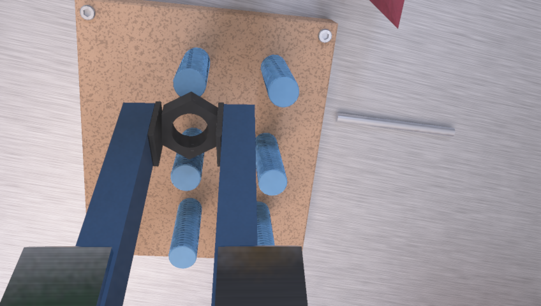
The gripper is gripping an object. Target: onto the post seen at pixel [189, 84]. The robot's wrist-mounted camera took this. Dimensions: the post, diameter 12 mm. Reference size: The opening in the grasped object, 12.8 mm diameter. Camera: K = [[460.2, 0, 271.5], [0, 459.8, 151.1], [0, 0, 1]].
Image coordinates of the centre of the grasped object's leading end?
(190, 120)
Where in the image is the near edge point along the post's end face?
(193, 69)
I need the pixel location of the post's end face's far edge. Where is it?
(185, 99)
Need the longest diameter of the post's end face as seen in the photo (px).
33
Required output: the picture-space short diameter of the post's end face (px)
31
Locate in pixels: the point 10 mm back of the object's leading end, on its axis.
(190, 130)
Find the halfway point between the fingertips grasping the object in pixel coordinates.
(191, 117)
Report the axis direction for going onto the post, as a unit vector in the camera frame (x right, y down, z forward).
[-0.09, -0.39, 0.92]
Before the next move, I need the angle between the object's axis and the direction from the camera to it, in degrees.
22
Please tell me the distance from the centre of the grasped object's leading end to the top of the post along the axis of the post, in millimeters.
1.0
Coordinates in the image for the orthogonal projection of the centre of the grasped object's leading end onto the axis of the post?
(189, 85)
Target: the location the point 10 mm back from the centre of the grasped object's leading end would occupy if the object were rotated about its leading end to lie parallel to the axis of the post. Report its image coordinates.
(188, 129)
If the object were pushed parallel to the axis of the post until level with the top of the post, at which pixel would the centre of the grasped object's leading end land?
(190, 119)
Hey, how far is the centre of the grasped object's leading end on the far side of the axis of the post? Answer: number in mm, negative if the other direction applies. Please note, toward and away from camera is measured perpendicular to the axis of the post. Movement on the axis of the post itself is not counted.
12.4
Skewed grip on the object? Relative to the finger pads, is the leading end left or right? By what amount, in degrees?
5° left
